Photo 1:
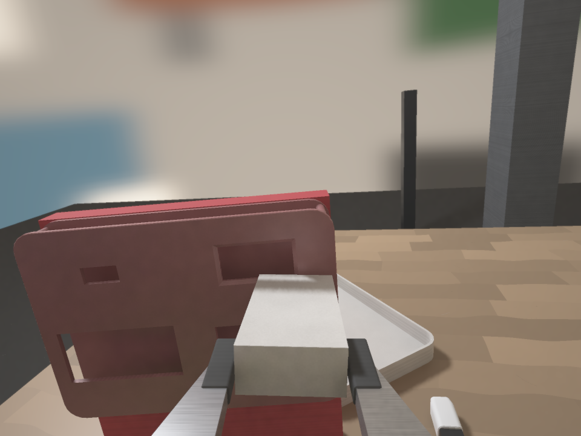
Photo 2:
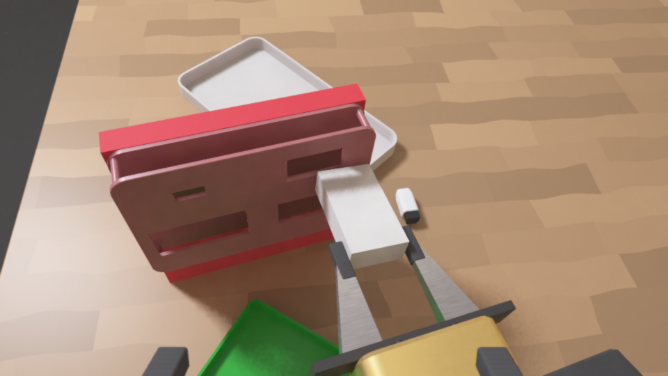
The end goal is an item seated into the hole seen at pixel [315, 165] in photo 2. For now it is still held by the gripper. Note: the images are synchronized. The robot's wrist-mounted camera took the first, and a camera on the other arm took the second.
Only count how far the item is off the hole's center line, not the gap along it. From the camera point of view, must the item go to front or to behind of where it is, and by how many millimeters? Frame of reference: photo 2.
To front, 22.4 mm
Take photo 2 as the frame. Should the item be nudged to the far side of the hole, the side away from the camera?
No
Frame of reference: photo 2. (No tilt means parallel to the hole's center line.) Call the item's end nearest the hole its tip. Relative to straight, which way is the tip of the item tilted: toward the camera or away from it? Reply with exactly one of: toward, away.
away
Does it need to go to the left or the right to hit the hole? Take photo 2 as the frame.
left
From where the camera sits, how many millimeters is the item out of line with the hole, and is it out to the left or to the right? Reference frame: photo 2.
13.7 mm, to the right
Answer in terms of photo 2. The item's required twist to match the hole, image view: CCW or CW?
CCW
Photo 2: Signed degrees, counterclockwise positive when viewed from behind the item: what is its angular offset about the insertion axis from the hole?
-5
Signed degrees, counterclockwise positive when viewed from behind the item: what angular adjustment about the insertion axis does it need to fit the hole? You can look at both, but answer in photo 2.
+5
